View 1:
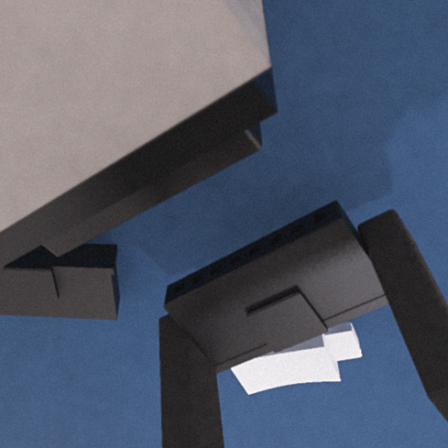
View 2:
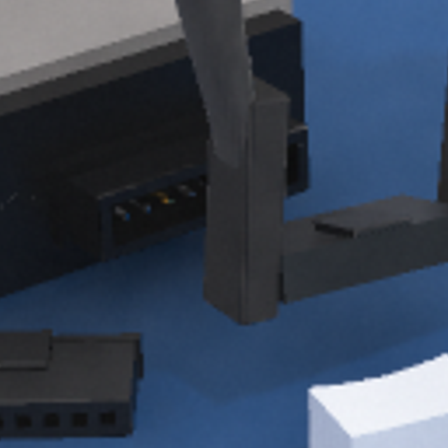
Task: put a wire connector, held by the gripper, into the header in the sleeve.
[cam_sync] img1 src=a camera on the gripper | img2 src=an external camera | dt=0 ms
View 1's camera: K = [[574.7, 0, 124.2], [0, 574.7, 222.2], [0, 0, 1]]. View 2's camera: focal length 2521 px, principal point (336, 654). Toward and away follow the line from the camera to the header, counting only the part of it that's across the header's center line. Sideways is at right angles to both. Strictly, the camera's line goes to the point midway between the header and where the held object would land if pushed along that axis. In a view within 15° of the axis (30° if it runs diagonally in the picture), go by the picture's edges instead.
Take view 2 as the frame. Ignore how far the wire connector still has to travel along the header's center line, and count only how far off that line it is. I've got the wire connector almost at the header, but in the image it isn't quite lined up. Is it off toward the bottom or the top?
top
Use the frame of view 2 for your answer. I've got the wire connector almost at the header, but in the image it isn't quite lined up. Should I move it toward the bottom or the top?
bottom
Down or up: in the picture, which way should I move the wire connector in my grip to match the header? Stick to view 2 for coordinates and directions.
down
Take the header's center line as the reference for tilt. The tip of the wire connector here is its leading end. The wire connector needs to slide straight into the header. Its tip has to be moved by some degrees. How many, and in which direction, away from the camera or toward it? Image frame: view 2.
8 degrees, toward the camera.
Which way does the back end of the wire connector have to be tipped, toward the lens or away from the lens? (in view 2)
Away from the lens
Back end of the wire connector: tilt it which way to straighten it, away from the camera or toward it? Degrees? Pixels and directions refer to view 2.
Away from the camera, 8°
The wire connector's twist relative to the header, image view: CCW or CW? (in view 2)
CW
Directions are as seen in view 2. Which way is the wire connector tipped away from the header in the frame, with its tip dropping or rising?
dropping
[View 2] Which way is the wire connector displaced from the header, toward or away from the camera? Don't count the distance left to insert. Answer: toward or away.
away
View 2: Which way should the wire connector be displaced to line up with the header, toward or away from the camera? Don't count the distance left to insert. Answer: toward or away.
toward
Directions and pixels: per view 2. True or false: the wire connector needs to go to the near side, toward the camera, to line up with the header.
True
